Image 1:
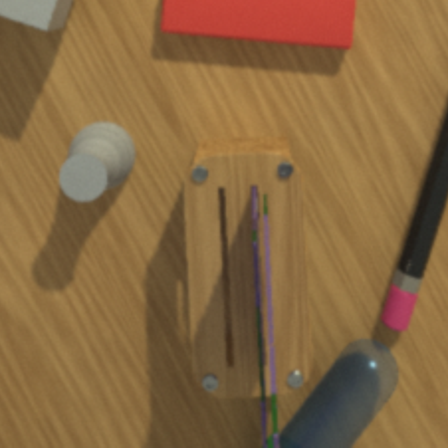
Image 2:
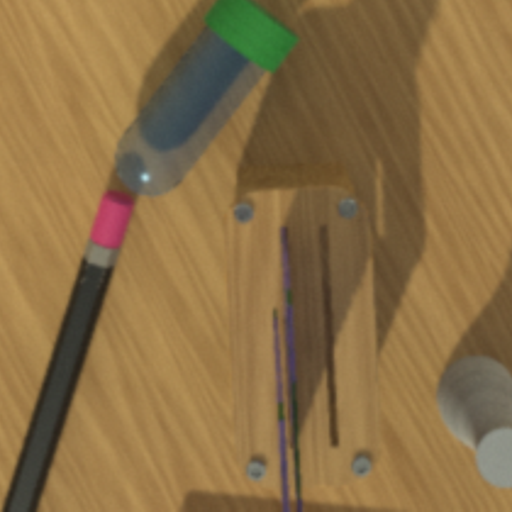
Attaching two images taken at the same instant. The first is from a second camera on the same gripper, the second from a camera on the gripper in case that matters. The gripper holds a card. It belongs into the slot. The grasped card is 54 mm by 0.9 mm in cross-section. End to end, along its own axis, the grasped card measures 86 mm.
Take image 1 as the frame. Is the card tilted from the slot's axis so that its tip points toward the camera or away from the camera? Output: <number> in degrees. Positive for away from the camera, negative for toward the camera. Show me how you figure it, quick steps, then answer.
Tip at (269, 288)
50 mm back along its center line: (275, 422)
If it were straight, that would be at (274, 379)
The difference has a component of 44.8 px away from the camera
At about 4.87 px/mm, that's 44.8 / 4.87 = 9.2 mm
Its back end leans asin(9.2 / 50) = 11° that way, so its tip points toward the camera
Answer: -11
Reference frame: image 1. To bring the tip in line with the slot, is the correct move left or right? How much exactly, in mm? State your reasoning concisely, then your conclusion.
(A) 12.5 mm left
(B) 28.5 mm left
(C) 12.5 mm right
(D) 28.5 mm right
Tip at (269, 288), slot at (225, 277)
Gap along the axis ≈ 33.1 mm
Pushed straight in, it lands at (267, 247)
Its miss has a component of 40.8 px right
Scale that way ≈ 3.26 px/mm
Offset = 40.8 / 3.26 = 12.5 mm
Answer: A
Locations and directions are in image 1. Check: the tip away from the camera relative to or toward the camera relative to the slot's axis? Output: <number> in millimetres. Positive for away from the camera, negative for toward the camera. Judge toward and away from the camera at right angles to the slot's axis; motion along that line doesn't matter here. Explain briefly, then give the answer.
Image 1: tip at (269, 288), slot at (225, 277)
Image 2: tip at (281, 439), slot at (329, 335)
Let g be the gap along the axis, d the offset away from image 1's camera, and s the offset to the right in image 1
s ≈ 12.5 mm
In image 1 it looks 1.7 mm out along the axis: 0.34 g + 0.94 d - 0.06 s = 1.7
In image 2 it looks 18.8 mm out along the axis: 0.38 g - 0.91 d - 0.18 s = 18.8
Solving: g = 33.0 mm, d = -9.3 mm
Answer: -9.3
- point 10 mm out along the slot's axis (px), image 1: (224, 289)
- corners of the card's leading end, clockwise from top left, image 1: (263, 198), (266, 198), (275, 374), (272, 374)
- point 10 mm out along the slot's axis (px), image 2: (332, 352)
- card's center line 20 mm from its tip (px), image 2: (282, 470)
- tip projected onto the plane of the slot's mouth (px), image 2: (278, 372)
